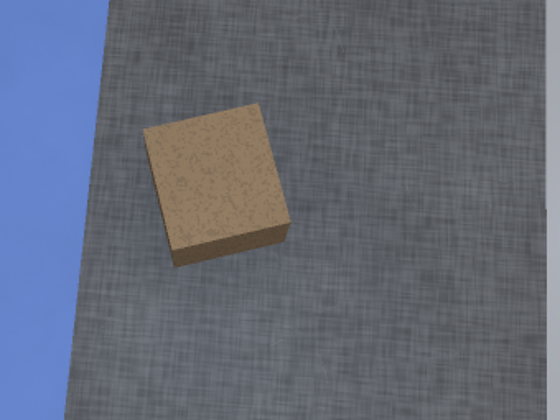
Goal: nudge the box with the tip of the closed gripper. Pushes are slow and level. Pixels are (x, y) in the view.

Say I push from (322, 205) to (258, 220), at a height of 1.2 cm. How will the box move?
It slides, and turns clockwise by about 20° (seen from above).
